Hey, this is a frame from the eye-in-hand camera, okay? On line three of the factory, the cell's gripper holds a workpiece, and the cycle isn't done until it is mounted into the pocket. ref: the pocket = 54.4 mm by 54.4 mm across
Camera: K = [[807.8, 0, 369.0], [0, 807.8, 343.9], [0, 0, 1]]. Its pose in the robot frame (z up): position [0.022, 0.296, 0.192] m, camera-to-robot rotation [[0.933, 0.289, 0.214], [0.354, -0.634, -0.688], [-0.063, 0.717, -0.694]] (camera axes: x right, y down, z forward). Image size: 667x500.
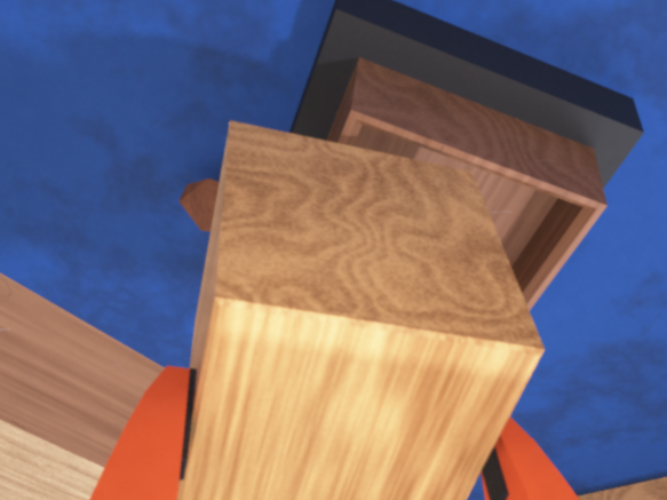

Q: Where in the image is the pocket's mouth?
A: (426, 259)
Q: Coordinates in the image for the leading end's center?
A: (326, 248)
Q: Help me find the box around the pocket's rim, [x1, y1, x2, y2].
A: [288, 130, 584, 360]
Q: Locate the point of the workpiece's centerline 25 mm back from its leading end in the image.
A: (332, 314)
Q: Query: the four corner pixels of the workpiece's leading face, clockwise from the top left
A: (233, 123), (466, 172), (399, 347), (199, 317)
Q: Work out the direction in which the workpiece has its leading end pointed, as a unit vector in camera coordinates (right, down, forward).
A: [-0.10, -0.64, 0.77]
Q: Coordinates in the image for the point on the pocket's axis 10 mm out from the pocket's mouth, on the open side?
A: (426, 286)
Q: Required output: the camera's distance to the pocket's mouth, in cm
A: 19.9 cm
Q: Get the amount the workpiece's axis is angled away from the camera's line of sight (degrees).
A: 33
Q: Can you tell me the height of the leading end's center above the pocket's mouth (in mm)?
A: 9
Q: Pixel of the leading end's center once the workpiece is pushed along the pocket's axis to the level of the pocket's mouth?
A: (329, 225)
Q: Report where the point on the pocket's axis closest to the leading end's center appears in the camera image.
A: (426, 283)
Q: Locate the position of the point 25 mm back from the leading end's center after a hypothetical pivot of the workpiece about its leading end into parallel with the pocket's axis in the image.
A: (314, 324)
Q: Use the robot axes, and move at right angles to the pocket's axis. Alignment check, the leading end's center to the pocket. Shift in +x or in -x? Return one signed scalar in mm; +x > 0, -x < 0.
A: 25
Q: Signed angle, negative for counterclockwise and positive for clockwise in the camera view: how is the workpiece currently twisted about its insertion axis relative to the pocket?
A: -5°
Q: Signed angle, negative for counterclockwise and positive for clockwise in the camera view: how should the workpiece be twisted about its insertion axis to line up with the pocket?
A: 5°
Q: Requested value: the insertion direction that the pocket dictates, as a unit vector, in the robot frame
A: [0.00, 0.00, -1.00]
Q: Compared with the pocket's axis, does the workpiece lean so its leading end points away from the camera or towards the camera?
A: away
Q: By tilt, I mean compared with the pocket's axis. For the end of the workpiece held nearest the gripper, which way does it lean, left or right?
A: right
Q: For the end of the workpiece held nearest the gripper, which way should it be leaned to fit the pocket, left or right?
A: left
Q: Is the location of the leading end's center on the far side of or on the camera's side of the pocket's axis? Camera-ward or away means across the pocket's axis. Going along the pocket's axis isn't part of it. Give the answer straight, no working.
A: camera's side
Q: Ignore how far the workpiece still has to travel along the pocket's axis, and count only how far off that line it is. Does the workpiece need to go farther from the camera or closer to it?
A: Farther from the camera, by 8 mm.
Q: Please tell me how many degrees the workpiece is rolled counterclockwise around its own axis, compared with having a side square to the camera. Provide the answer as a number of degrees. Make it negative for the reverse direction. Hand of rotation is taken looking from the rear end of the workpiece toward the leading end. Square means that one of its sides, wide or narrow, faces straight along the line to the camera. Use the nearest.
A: -18
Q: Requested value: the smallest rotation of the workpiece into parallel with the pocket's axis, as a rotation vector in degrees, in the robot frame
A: [9, -6, 0]
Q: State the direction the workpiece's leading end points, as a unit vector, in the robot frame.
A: [-0.11, -0.16, -0.98]
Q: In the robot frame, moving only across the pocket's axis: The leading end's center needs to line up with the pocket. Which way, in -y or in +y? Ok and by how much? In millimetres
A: 0 mm
